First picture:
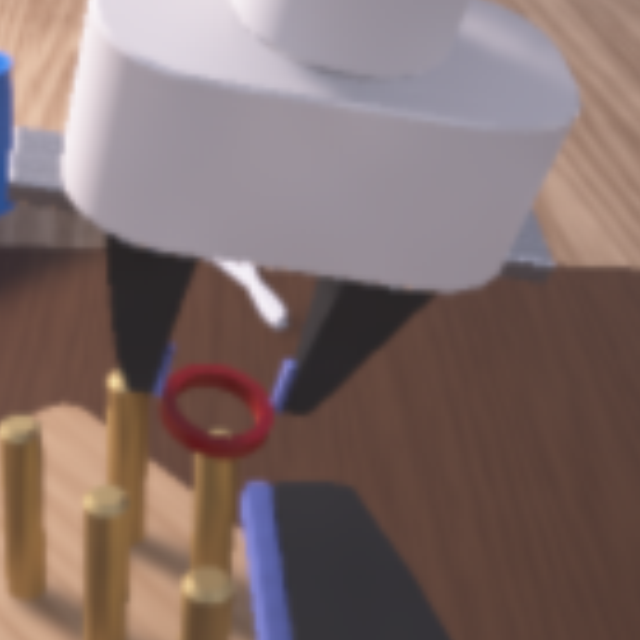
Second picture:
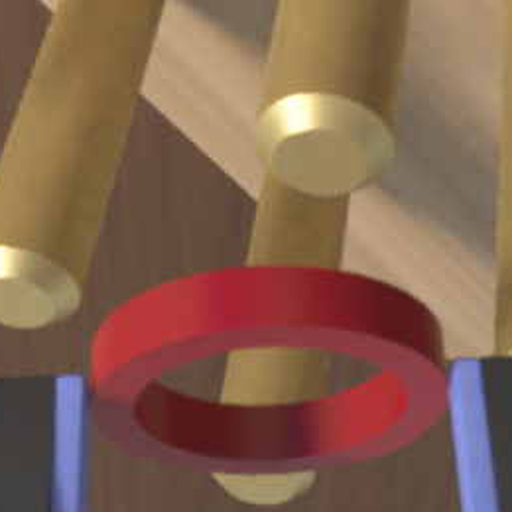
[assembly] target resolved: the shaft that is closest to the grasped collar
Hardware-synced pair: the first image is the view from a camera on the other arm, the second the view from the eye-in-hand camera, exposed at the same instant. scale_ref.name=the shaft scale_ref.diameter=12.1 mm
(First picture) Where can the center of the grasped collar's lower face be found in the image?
(213, 417)

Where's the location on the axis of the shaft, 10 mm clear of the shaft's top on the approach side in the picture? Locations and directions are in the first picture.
(221, 407)

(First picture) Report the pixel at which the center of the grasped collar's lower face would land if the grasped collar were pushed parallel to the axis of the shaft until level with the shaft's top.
(211, 459)

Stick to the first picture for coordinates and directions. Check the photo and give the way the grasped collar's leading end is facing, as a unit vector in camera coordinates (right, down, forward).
[-0.16, 0.72, 0.67]

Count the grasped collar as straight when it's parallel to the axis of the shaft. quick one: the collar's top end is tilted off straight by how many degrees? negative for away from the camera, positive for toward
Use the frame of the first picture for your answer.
+9°

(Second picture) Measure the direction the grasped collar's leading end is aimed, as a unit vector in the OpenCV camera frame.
[-0.05, -0.85, 0.53]

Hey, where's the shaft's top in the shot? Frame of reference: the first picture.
(219, 438)

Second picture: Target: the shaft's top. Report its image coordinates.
(320, 163)

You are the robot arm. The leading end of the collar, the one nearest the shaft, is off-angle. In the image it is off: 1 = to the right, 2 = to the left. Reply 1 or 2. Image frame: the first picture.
2

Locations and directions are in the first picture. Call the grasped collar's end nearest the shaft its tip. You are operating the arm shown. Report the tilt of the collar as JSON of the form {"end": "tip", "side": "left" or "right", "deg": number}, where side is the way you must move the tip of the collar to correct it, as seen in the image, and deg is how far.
{"end": "tip", "side": "right", "deg": 10}

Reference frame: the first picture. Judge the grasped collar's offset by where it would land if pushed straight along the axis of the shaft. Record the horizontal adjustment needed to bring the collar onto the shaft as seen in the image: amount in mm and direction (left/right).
1.7 mm right

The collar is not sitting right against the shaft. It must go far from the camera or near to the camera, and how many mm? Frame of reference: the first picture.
Far from the camera, by 9.1 mm.

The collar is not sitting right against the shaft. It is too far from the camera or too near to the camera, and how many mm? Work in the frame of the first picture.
Too near to the camera, by 9.1 mm.

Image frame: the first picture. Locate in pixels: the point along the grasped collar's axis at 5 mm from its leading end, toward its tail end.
(218, 404)

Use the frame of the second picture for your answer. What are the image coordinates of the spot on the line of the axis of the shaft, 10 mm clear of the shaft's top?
(306, 254)

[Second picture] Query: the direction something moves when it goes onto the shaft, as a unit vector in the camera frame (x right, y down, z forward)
[0.11, -0.74, 0.66]

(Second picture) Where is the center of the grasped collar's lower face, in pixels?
(268, 349)

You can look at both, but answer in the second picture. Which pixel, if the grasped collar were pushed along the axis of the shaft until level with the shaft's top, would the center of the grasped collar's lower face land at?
(288, 229)
